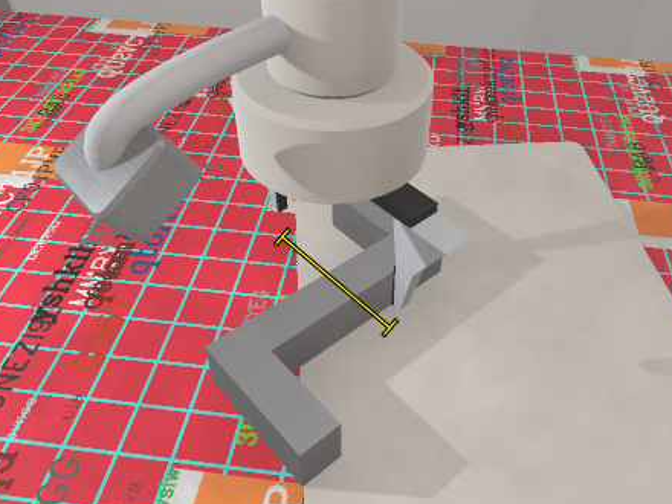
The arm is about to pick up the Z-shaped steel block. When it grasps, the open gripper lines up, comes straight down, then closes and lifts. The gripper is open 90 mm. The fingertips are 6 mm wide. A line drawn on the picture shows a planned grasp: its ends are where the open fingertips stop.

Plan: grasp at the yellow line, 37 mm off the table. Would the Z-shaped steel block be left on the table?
Yes
